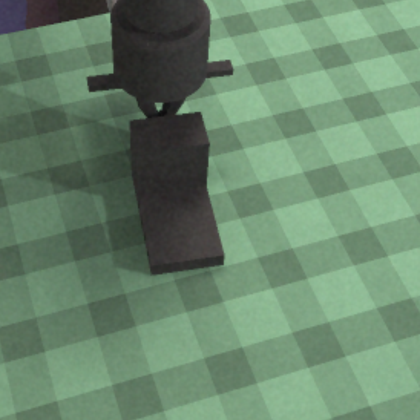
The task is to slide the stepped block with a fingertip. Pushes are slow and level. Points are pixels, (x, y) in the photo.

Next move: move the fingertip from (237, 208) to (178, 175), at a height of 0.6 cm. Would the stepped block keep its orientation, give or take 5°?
No
